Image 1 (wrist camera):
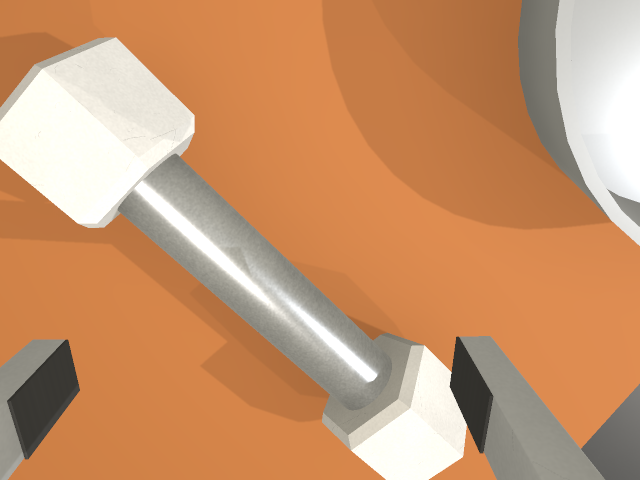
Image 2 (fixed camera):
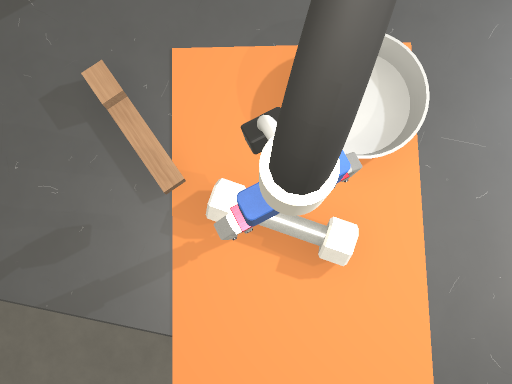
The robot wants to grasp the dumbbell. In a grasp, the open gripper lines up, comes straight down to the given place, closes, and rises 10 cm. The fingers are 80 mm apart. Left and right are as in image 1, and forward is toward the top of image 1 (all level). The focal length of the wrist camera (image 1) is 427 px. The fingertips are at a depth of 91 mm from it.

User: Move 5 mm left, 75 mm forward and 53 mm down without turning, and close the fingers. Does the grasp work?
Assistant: No

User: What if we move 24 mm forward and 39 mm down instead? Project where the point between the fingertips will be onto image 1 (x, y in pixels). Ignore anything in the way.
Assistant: (275, 204)

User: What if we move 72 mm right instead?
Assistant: (599, 359)

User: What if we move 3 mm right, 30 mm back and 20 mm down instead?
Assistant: (288, 410)

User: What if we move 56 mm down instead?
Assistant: (282, 260)

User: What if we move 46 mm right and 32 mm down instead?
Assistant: (439, 291)

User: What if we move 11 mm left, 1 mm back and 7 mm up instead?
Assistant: (204, 392)

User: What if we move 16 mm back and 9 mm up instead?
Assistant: (264, 456)
